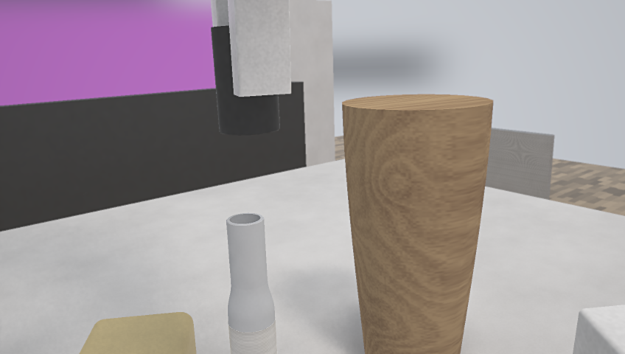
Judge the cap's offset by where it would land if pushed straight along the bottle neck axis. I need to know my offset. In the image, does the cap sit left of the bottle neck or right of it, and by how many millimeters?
Right of it, 3 mm
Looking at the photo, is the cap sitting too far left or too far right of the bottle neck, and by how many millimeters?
Too far right, 3 mm
